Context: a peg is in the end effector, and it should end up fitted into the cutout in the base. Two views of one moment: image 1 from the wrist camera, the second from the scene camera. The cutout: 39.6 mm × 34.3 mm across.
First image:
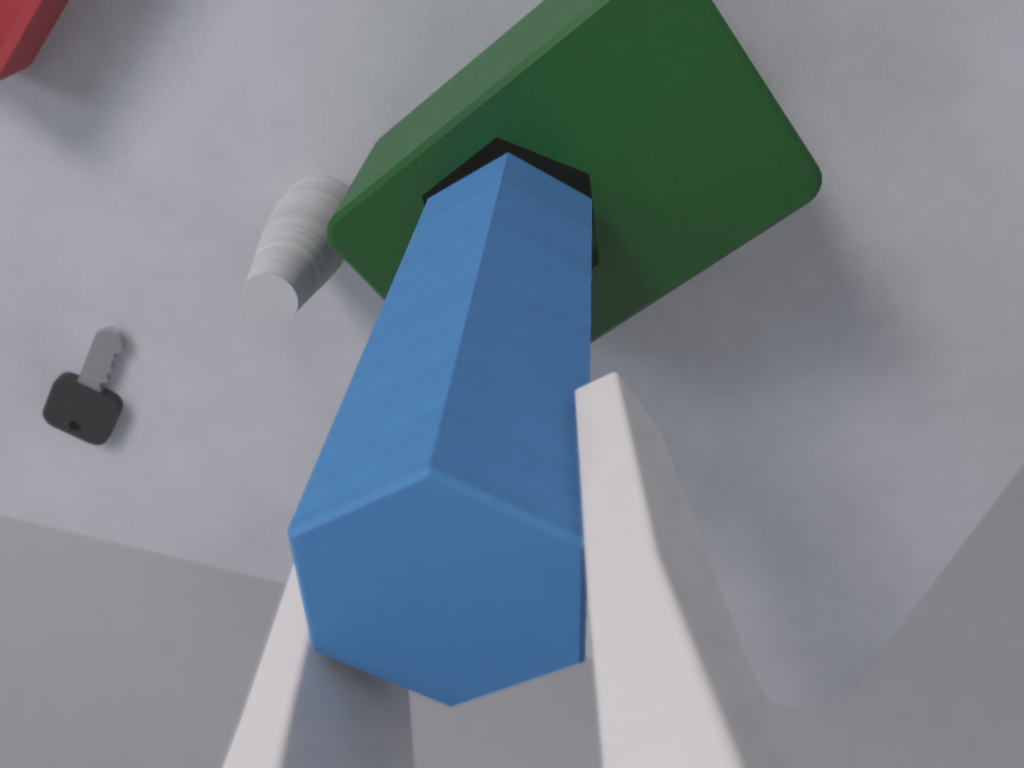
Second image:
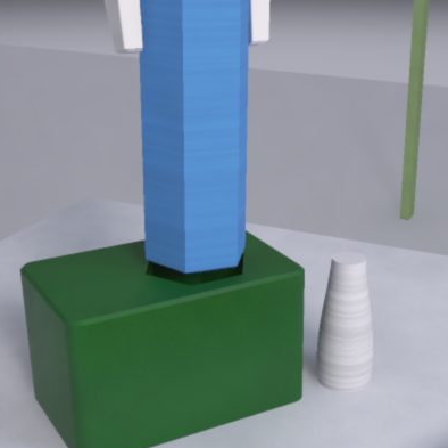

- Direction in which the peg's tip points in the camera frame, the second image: [-0.03, 0.92, 0.40]
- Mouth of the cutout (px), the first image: [512, 230]
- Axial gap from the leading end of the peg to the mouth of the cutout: 0.003 m
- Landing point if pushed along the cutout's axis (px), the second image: [196, 262]
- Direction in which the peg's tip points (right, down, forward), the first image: [0.08, -0.54, 0.84]
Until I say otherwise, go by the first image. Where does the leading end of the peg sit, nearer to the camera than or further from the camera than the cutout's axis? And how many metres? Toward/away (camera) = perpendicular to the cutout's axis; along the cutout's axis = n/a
Further, 0.001 m
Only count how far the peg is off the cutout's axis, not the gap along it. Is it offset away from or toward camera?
Away
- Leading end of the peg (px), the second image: [196, 254]
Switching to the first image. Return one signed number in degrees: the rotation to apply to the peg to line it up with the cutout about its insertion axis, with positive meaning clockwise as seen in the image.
-7.4
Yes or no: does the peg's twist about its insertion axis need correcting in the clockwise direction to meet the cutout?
No
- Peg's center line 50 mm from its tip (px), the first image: [486, 369]
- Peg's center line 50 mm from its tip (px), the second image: [195, 117]
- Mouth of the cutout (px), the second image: [195, 263]
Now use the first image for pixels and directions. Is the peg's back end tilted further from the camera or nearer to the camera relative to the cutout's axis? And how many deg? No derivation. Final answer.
Further, 0.5°
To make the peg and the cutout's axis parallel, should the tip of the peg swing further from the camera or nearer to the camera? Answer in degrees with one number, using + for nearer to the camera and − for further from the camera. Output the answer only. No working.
-0.5
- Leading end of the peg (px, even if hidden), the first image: [511, 241]
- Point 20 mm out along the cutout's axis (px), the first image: [506, 272]
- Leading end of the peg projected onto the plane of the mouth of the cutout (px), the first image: [511, 235]
